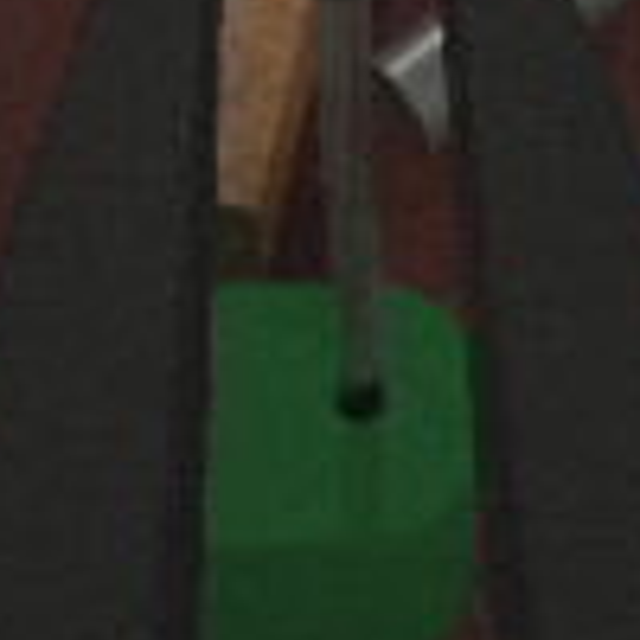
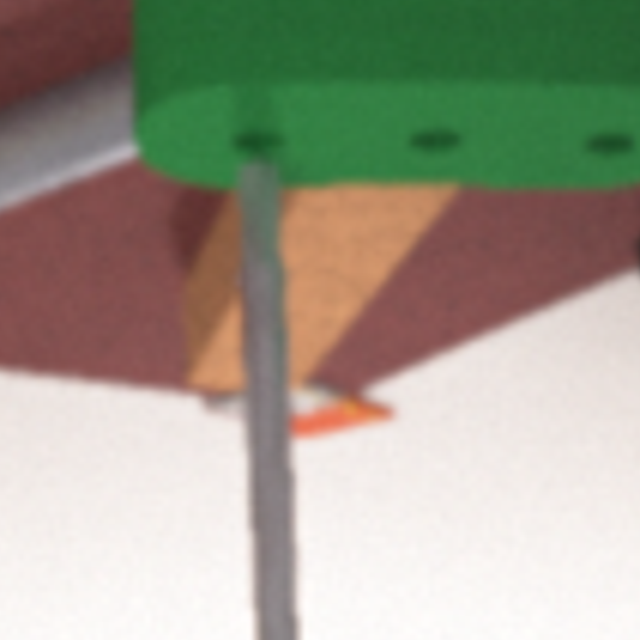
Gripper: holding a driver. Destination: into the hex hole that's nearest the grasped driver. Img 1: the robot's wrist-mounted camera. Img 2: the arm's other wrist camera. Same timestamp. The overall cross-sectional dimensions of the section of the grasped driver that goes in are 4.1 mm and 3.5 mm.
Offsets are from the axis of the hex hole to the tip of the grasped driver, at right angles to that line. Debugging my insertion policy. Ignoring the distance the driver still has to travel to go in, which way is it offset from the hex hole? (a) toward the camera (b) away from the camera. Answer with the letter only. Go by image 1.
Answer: b
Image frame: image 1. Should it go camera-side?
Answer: Yes.
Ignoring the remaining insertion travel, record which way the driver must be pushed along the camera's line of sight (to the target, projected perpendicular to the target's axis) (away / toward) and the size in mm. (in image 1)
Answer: Toward, 2.2 mm
